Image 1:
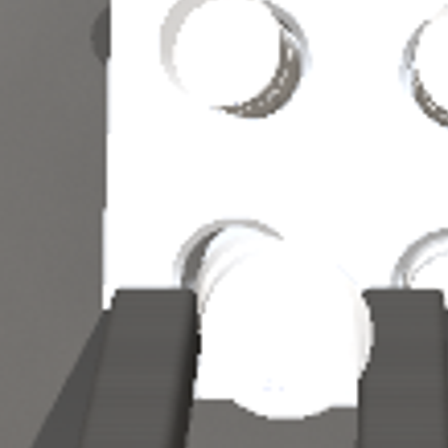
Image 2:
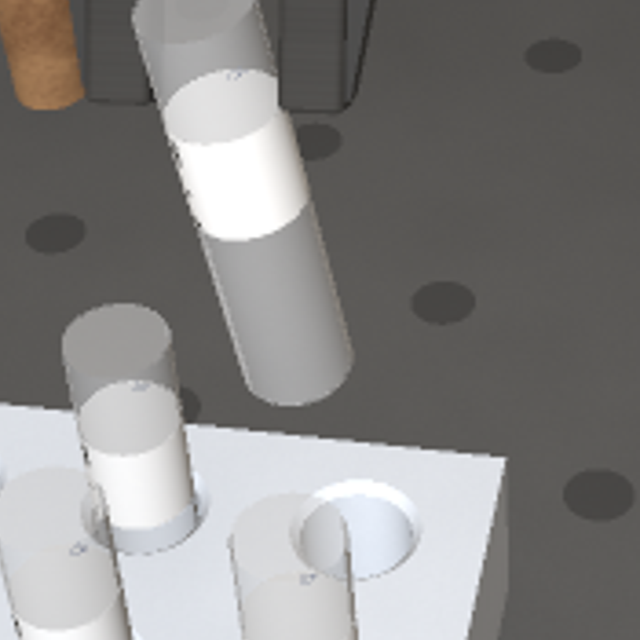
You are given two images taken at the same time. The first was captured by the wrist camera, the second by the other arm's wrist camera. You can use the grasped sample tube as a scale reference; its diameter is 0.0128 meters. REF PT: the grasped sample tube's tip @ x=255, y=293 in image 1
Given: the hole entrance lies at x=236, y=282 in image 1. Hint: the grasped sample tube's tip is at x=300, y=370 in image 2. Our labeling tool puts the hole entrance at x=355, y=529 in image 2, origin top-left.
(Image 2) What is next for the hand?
Swing the grasped sample tube's back end 7.6 degrees right, pivoting on its tip. Move the grasped sample tube 4.7 mm right. Then guide it straight in.
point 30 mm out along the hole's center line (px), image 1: x=208, y=302
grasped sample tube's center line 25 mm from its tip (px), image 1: x=268, y=309
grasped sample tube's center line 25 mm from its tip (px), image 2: x=251, y=205
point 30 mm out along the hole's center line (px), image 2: x=339, y=352
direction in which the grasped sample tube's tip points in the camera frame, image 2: [0.20, 0.73, 0.66]
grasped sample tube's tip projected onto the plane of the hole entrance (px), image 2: x=317, y=531
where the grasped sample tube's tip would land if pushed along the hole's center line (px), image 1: x=274, y=276
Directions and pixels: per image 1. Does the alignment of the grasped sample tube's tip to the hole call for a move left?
yes
